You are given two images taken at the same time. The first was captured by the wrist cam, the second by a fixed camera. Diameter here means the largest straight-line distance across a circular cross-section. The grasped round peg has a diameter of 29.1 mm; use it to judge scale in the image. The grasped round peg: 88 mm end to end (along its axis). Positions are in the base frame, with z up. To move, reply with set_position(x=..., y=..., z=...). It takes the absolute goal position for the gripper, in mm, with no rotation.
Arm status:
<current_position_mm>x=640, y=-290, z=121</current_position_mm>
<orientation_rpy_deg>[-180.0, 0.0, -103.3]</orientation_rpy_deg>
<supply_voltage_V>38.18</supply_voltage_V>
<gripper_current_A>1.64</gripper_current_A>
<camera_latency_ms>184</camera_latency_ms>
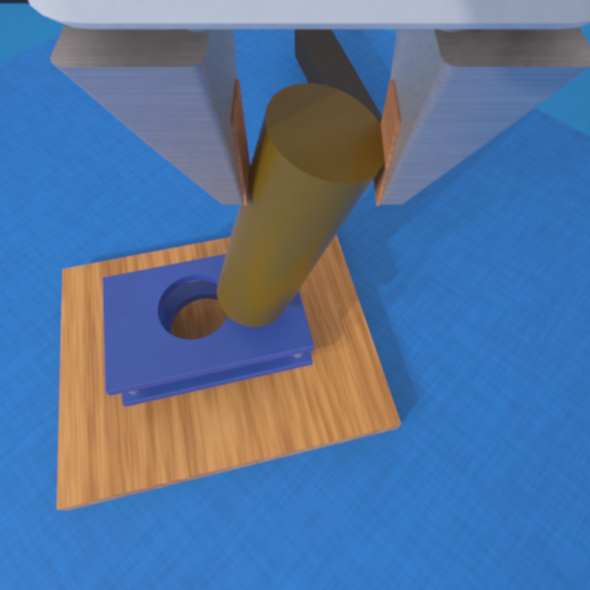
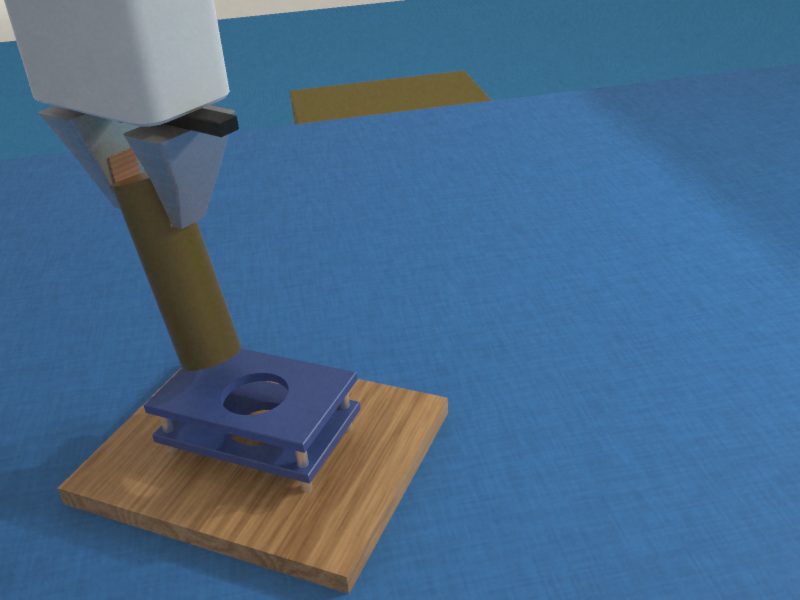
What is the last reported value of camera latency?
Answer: 184 ms
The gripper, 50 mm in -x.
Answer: set_position(x=590, y=-290, z=121)
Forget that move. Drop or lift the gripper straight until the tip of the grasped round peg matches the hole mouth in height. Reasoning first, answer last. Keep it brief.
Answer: Now at x=640, y=-290, z=121
Move by x=0, y=0, z=-11
x: 640 + 0 = 640
y: -290 + 0 = -290
z: 121 - 11 = 110
So: set_position(x=640, y=-290, z=110)
